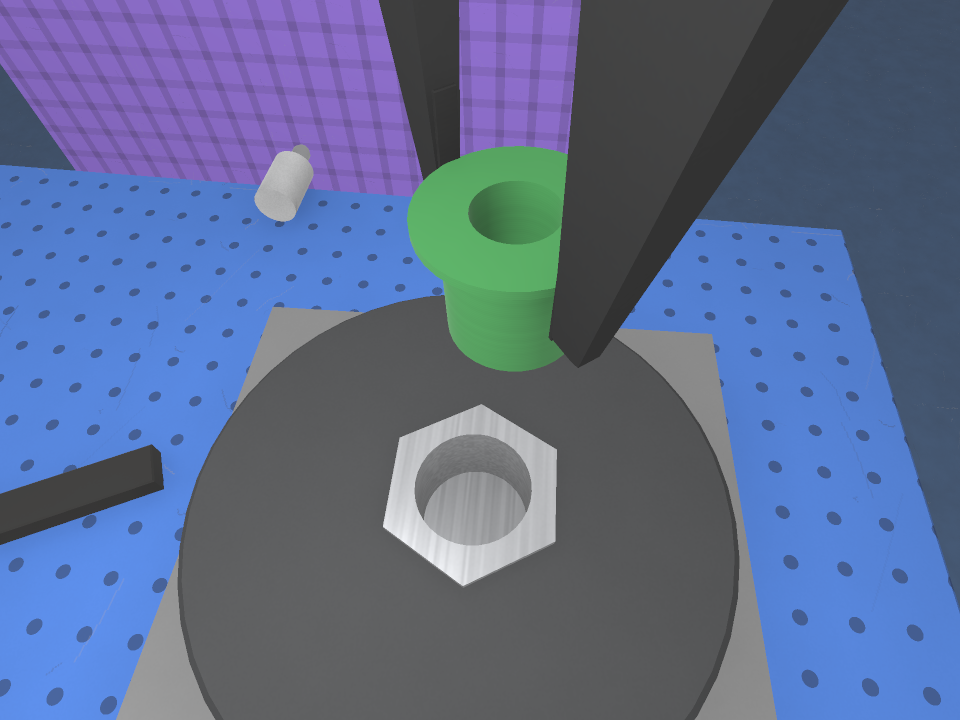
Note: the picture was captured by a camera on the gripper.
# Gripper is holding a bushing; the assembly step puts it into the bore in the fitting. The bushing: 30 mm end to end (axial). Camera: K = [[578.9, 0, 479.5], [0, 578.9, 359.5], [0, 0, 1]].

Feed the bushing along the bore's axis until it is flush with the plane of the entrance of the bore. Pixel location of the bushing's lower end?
[508, 410]

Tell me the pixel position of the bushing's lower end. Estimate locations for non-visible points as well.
[513, 317]

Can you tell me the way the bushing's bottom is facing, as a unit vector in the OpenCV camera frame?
[0.03, 0.59, 0.81]

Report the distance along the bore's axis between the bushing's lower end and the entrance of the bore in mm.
43.0 mm

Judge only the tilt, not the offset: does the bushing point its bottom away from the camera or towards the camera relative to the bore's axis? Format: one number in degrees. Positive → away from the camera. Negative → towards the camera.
-1.4

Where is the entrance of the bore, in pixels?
[473, 486]

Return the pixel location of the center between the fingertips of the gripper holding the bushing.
[501, 265]

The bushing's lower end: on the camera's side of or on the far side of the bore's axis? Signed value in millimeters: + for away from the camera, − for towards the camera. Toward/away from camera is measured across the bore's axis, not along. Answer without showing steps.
23.1

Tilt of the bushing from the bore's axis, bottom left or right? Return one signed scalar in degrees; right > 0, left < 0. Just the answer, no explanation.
0.9

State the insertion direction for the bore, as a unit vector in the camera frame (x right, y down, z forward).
[0.02, 0.57, 0.82]

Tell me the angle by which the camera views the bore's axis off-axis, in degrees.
22.2

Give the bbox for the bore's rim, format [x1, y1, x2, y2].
[414, 434, 531, 545]

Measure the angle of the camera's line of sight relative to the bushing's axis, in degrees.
40.0
